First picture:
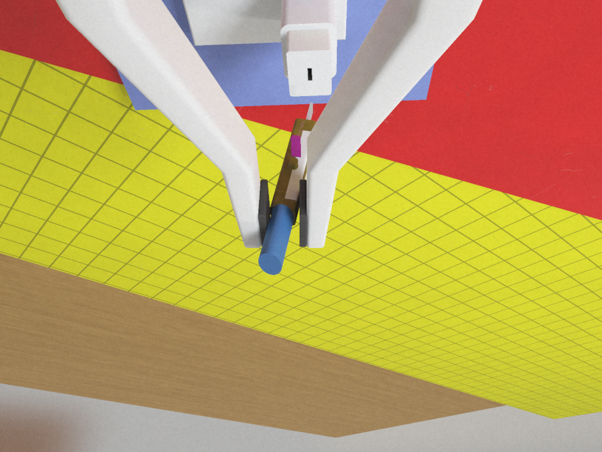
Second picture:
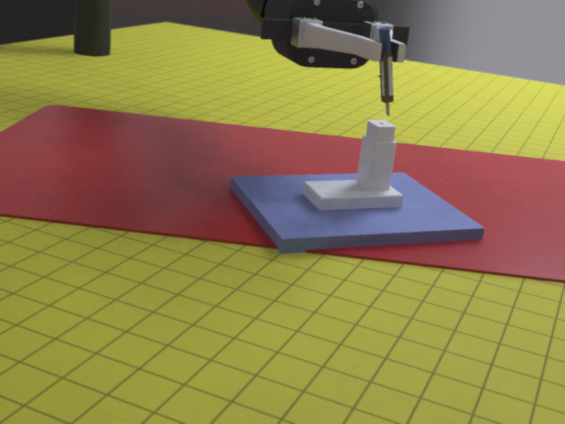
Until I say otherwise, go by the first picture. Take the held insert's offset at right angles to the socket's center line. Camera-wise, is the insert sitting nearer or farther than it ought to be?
farther
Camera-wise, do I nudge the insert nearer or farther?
nearer
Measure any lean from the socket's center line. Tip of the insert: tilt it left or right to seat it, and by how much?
Left by 11°
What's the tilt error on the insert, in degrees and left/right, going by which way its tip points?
11° right
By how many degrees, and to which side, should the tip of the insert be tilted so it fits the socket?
11° to the left
